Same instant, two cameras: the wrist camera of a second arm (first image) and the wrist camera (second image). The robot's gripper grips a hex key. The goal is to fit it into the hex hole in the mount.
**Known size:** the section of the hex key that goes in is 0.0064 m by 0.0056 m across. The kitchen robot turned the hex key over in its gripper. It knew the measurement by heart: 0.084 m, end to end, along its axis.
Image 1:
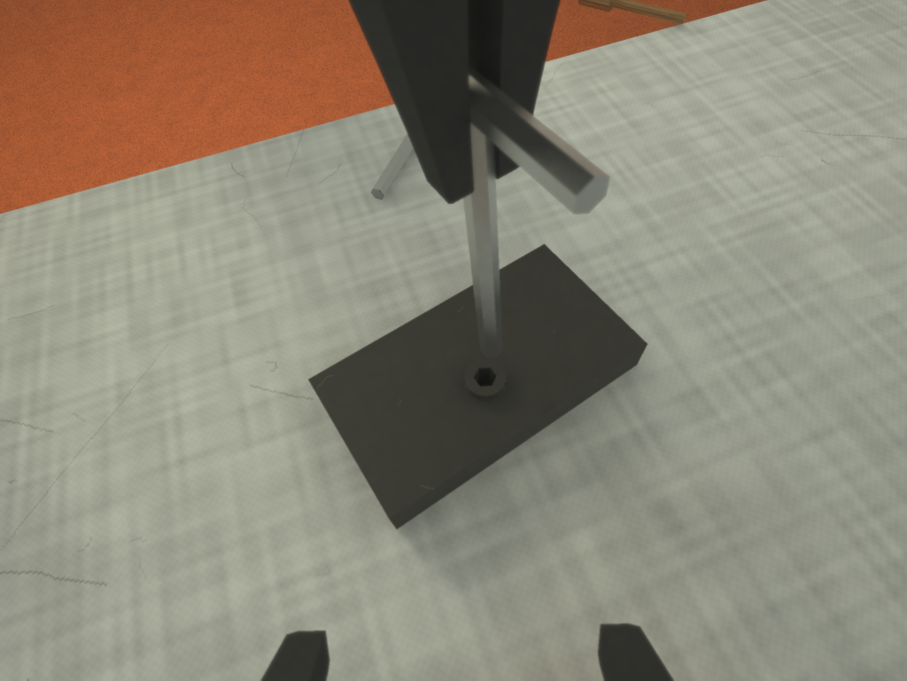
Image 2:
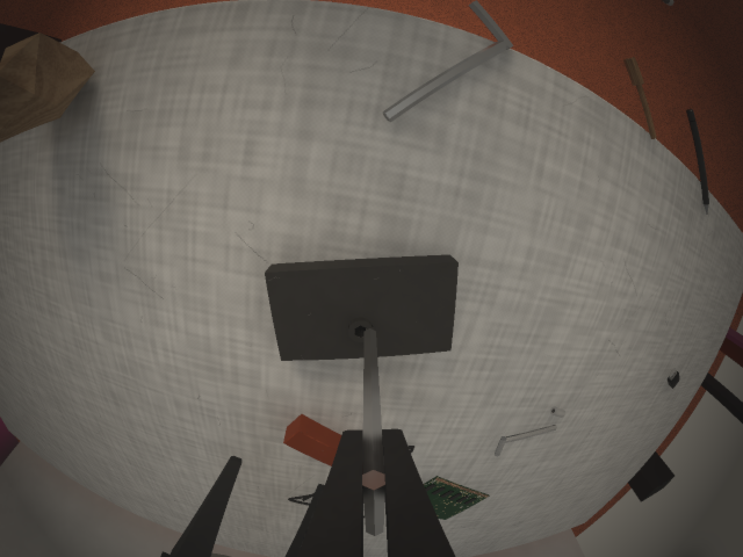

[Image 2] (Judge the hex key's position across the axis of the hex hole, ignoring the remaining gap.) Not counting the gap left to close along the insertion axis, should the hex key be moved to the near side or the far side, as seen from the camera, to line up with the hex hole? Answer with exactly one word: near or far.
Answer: far
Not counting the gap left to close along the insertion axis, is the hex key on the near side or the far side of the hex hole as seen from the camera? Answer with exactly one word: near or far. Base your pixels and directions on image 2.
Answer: near
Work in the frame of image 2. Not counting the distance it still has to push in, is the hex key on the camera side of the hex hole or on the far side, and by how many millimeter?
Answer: On the camera side, 2.8 mm.
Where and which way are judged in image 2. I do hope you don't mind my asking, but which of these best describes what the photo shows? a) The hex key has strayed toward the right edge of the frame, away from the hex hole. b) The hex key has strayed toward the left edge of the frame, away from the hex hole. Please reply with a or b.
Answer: a
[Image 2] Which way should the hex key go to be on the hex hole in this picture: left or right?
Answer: left
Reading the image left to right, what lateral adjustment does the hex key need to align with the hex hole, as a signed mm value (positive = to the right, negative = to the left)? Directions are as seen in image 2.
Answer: -4.4 mm
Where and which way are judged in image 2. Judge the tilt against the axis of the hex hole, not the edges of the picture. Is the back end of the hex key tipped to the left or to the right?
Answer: left
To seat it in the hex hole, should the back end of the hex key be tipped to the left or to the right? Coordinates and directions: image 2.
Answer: right
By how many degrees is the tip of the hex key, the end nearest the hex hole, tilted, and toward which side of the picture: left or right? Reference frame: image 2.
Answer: 2° to the right
